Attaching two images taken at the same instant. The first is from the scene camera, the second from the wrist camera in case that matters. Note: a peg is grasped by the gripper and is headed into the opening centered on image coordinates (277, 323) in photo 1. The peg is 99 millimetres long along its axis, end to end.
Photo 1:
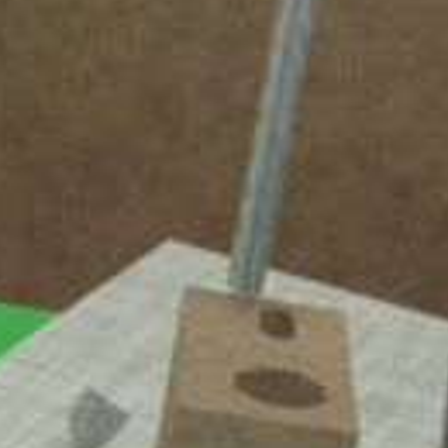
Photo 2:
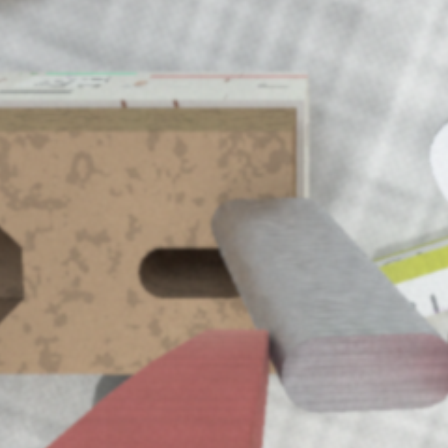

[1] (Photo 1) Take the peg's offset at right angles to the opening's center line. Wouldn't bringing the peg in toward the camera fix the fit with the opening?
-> Yes

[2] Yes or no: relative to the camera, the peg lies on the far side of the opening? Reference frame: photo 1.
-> Yes

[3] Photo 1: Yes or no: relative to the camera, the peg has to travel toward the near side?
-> Yes

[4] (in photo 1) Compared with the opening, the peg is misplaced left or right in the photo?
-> Left

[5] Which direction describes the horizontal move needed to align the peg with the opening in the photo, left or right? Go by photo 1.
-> Right

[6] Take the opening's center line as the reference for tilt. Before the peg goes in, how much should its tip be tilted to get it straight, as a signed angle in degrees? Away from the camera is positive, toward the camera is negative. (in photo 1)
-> +8°

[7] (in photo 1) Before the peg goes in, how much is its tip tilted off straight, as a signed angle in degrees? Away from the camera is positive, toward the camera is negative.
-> -8°

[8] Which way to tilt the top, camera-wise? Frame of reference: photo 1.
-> Toward the camera.
